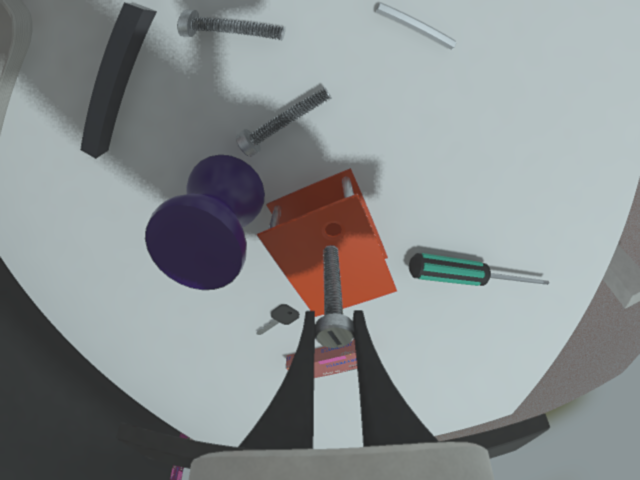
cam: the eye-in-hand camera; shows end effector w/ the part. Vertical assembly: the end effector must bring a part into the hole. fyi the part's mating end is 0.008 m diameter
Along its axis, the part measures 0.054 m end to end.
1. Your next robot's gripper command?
Move the part 2 mm right and 8 mm towards the camera. Then guide it straight in.
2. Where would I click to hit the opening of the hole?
[333, 231]
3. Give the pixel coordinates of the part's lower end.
[330, 251]
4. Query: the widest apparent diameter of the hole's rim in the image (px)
17
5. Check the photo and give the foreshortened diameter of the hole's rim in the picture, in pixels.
14
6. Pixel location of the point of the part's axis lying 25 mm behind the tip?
[332, 285]
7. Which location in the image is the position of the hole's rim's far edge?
[333, 237]
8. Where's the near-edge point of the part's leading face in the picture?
[330, 245]
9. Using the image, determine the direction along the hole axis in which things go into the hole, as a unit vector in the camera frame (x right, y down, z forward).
[0.00, -0.58, 0.81]
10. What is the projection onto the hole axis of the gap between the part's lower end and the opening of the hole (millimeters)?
6
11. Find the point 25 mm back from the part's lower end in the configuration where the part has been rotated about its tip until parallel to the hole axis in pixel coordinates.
[332, 284]
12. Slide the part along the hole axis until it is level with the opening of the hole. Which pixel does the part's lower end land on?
[330, 243]
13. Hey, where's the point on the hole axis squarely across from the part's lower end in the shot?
[333, 238]
